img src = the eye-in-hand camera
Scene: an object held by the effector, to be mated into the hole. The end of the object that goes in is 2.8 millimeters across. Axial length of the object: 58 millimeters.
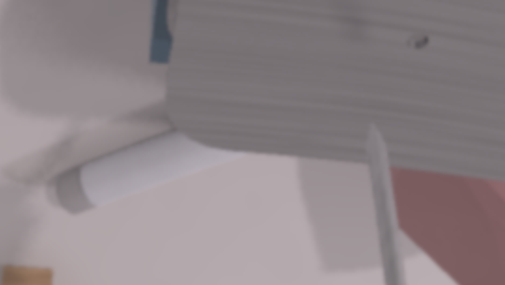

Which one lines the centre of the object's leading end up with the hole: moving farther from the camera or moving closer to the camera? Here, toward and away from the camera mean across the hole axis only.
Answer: closer
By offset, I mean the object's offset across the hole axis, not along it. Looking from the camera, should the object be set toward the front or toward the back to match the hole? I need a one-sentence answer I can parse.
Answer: It should be set toward the front.
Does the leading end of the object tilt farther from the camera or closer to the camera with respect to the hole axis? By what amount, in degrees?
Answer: 0°
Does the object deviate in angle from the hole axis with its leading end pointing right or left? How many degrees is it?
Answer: 0°
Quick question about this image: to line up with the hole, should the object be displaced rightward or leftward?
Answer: It should be displaced rightward.
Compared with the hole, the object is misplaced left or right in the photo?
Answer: Left
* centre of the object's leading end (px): (372, 124)
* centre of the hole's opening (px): (417, 41)
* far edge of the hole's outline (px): (418, 48)
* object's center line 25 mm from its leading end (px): (393, 265)
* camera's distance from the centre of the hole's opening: 13.7 cm
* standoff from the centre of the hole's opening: 8.9 mm
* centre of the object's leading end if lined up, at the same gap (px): (427, 83)
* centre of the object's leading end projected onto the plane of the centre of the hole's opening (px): (365, 81)
